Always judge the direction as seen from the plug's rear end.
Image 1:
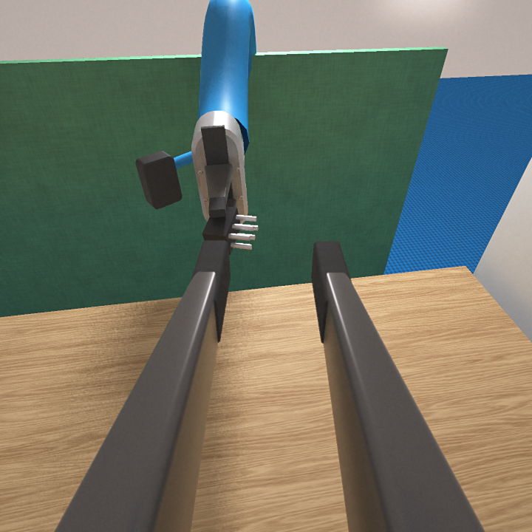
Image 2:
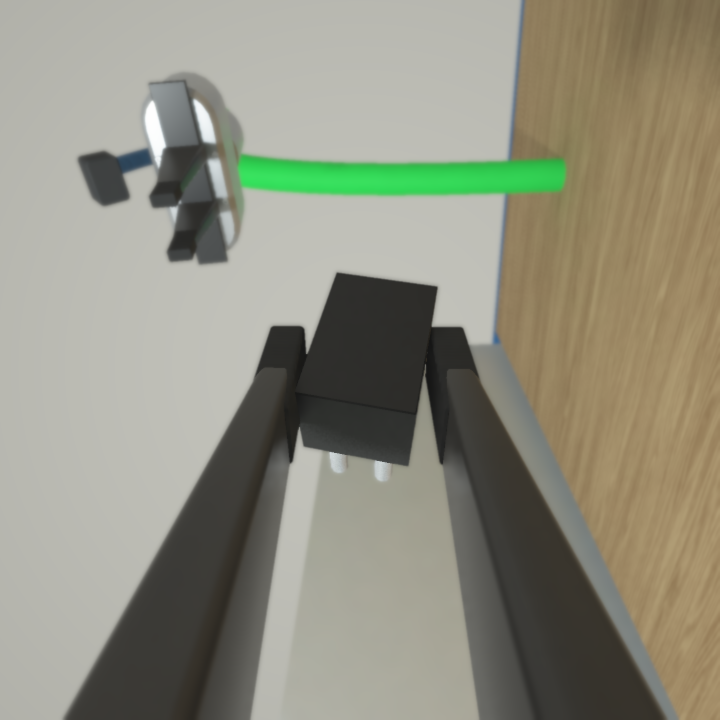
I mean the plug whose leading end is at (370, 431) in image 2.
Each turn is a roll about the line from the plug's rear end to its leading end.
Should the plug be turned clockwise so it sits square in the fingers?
No
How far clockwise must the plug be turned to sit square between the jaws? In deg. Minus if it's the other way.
-11
